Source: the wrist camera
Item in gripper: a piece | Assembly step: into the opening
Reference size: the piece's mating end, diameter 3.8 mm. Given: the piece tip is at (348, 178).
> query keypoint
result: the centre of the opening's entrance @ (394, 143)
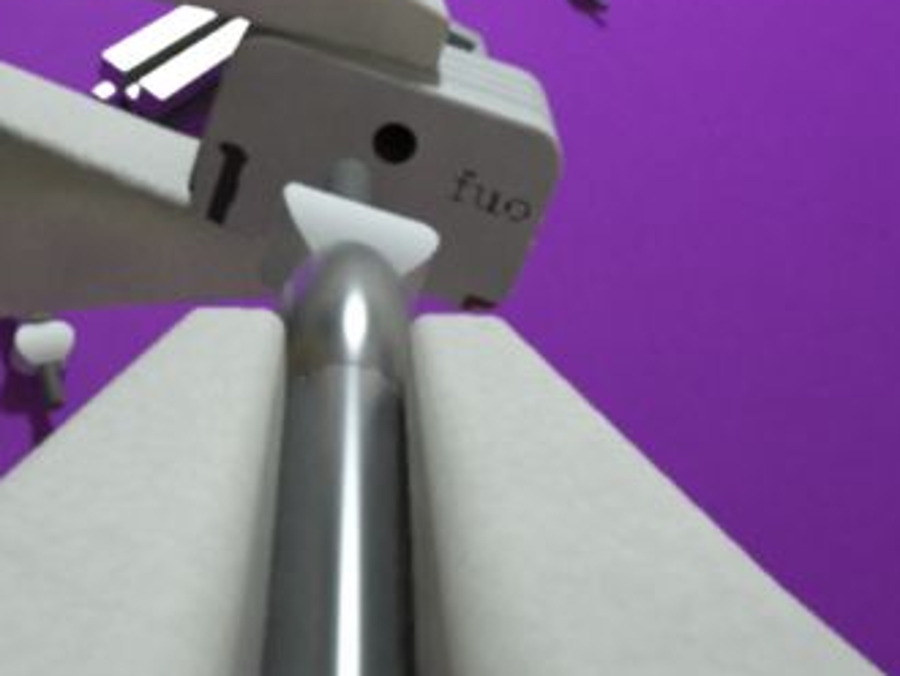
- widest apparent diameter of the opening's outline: 45 px
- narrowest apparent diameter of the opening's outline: 42 px
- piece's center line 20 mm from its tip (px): (346, 302)
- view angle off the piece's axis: 24 degrees
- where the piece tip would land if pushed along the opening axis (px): (355, 138)
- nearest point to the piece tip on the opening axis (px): (391, 184)
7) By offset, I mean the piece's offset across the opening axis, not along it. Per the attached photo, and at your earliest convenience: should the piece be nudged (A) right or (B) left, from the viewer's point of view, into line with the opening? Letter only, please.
A
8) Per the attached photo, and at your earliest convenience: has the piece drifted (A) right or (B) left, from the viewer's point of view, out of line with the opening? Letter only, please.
B
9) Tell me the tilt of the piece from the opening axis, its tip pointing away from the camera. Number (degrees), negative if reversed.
1
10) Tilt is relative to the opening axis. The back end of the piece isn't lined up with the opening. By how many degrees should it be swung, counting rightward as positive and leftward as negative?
-4°
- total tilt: 4 degrees
